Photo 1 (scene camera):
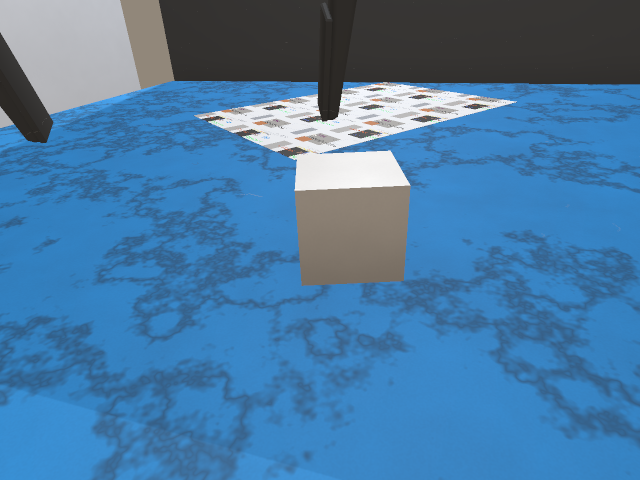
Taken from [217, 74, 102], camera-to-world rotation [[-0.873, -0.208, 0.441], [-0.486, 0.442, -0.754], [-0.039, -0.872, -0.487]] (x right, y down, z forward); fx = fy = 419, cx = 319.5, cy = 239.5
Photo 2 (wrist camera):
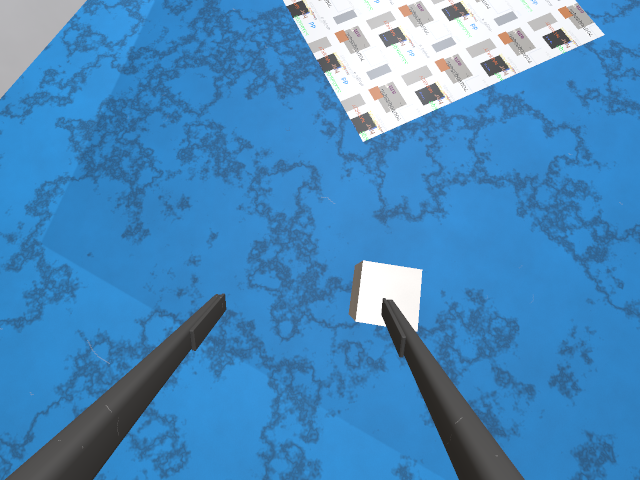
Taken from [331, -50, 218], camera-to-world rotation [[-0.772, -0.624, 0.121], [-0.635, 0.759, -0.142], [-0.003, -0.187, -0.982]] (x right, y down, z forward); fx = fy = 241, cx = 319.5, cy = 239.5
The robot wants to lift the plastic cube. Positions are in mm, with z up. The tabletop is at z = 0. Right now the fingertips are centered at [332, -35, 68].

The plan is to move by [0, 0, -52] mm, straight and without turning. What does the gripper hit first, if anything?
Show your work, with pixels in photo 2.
Path of the gripper's tip: [303, 303] to [308, 299]
Height above the table: 68 mm to 16 mm
After 24 mm, a finger hits the plastic cube at [375, 310].
Answer: The plastic cube

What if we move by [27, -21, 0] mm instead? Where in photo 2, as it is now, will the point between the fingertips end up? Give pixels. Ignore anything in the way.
[291, 249]

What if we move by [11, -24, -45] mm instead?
[316, 266]

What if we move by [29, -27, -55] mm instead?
[302, 251]

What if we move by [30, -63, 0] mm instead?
[330, 196]
